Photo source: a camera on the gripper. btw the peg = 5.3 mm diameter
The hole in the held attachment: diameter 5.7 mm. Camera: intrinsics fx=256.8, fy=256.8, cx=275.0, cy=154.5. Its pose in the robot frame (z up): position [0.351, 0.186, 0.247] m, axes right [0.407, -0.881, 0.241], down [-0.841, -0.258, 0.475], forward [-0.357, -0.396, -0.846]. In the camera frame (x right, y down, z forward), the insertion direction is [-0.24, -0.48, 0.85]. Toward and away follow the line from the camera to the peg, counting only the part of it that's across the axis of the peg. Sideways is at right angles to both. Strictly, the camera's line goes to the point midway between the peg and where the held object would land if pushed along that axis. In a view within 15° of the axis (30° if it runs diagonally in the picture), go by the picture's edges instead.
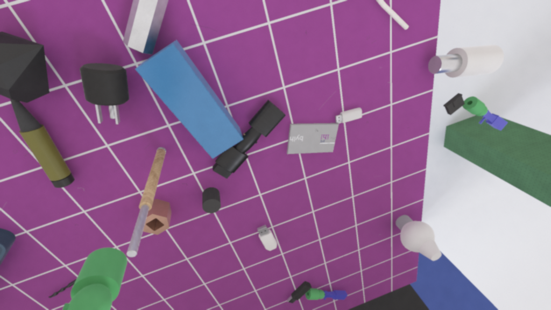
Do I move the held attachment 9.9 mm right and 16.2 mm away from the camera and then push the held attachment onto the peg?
Not yet. Swing the held attachment's rear end 9 degrees away from the camera, pivoting on its leading end. Then make that move, and slide it straight on.
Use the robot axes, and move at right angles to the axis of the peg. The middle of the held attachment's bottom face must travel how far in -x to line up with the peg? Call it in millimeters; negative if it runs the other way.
16.5
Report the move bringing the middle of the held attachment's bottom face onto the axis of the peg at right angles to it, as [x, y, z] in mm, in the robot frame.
[-16.5, -9.3, 0.0]
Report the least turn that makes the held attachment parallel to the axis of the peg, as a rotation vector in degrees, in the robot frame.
[-1, -9, 0]
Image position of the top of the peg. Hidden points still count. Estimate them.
(131, 254)
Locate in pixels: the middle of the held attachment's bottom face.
(106, 262)
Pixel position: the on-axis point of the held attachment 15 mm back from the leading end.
(97, 287)
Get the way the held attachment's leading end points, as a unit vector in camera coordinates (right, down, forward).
[-0.32, -0.34, 0.89]
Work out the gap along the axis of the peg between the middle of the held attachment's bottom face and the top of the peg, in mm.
20.2
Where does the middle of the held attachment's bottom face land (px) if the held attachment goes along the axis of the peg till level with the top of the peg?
(118, 231)
